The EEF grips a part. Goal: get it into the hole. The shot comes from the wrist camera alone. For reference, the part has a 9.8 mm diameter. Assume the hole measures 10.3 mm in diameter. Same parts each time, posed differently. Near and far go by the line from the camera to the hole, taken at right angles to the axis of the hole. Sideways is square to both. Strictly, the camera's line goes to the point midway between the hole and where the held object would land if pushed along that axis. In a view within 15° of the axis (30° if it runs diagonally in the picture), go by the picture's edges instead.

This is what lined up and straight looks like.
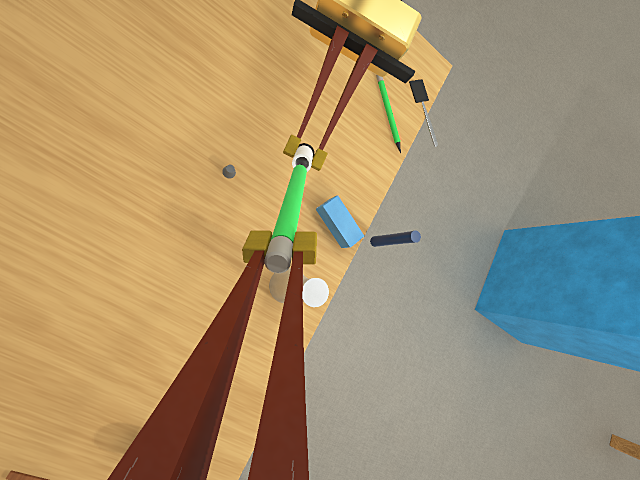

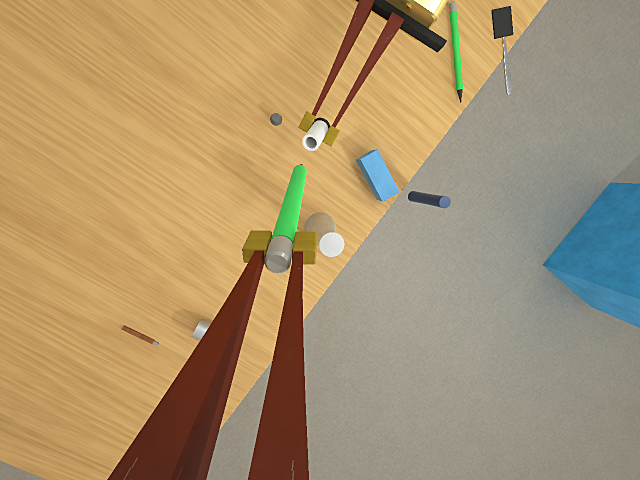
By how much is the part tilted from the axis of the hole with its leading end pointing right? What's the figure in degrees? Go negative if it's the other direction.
-4.8

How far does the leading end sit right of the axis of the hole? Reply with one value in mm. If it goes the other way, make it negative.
3.4

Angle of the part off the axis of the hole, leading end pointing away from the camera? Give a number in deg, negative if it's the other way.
20.9

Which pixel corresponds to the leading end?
[301, 164]

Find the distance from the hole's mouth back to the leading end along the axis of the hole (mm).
36.4 mm

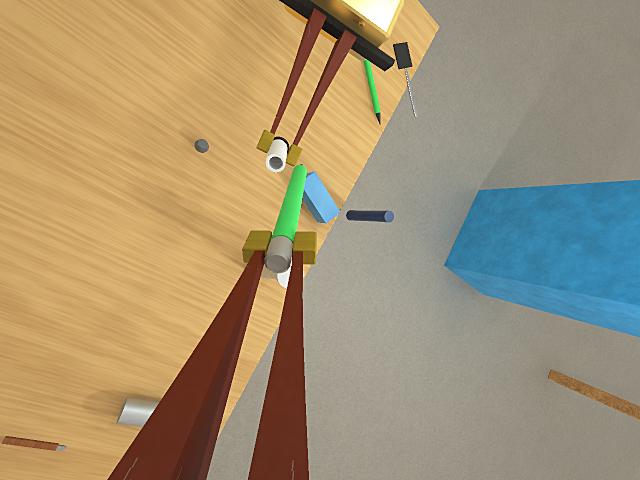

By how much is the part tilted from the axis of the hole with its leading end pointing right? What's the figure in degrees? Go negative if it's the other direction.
4.1

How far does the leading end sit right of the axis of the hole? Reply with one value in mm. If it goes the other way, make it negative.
19.6

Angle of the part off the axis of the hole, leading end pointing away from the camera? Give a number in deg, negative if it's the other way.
8.9

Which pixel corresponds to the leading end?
[301, 164]

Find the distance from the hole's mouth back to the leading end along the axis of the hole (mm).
0.2 mm

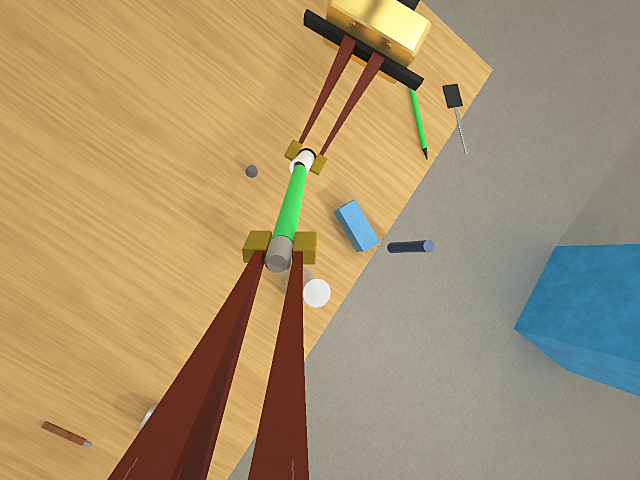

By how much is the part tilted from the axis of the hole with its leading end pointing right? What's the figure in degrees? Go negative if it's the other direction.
-8.8

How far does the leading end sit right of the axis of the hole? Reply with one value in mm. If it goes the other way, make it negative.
4.8

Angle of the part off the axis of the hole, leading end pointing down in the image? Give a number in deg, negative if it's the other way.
-0.1

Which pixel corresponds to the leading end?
[301, 164]

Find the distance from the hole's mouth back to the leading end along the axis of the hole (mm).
9.6 mm

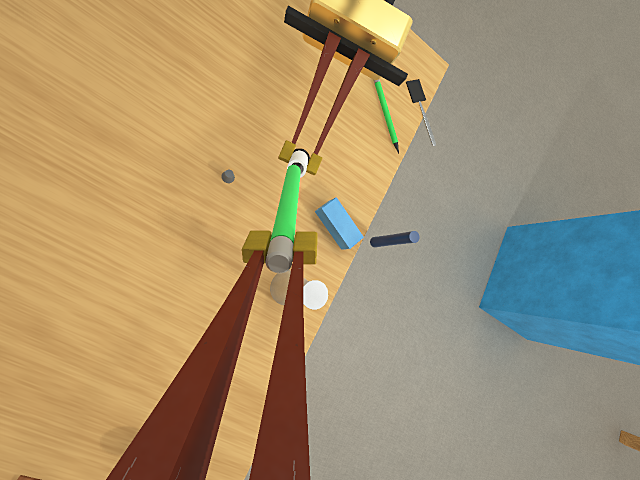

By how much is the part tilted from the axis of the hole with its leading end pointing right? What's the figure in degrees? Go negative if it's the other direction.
-2.2

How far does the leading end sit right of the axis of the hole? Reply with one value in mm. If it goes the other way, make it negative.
-2.4

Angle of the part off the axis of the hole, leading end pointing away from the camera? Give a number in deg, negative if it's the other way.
0.8

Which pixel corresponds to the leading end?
[294, 164]

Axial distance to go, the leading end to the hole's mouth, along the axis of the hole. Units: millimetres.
Can't tell exactly at this size: roughly 0 to 14 mm. A closer look would settle it.

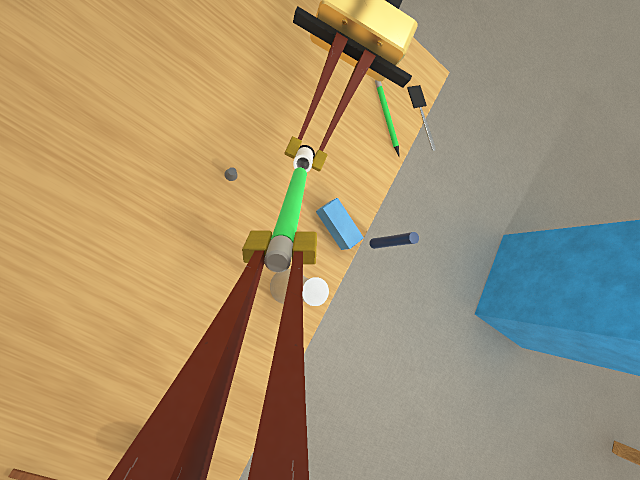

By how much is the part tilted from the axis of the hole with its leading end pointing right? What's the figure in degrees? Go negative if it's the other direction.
0.0

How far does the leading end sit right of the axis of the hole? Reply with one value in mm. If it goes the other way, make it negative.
0.0

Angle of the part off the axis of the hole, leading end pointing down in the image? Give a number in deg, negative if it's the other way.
0.0

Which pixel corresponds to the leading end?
[301, 167]

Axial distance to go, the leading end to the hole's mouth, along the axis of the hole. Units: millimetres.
Can't tell exactly from nearly end-on: roughly 0 to 21 mm. A look from the side would settle it.

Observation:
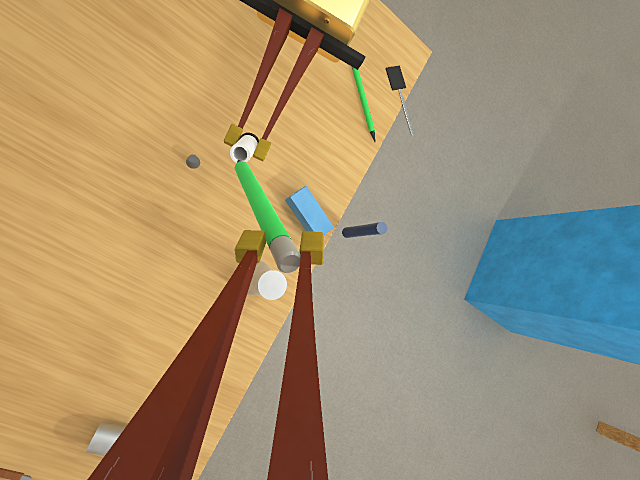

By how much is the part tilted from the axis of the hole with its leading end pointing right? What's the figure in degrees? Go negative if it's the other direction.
-21.5

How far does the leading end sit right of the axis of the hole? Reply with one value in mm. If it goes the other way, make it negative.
-0.6

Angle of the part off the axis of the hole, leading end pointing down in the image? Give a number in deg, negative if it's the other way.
-0.6

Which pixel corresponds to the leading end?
[238, 160]

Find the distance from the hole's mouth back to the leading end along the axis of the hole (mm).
5.1 mm

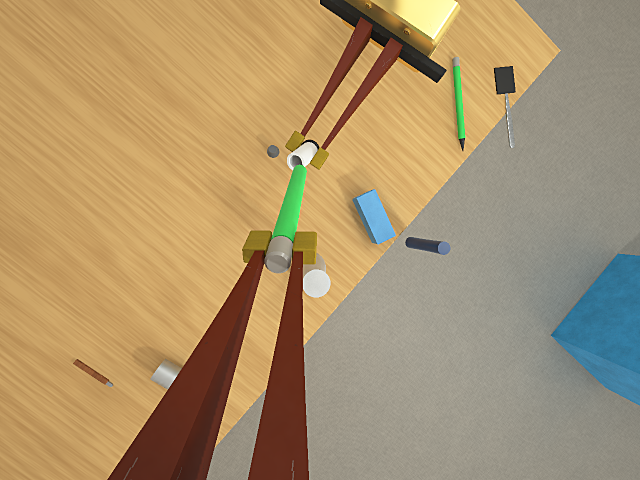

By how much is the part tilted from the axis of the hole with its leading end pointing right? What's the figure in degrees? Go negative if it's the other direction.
-18.6

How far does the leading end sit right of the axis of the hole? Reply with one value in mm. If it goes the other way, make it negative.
6.4

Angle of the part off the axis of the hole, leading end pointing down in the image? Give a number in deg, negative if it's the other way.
4.6

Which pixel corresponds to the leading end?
[301, 164]

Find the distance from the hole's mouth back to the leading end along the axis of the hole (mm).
3.1 mm
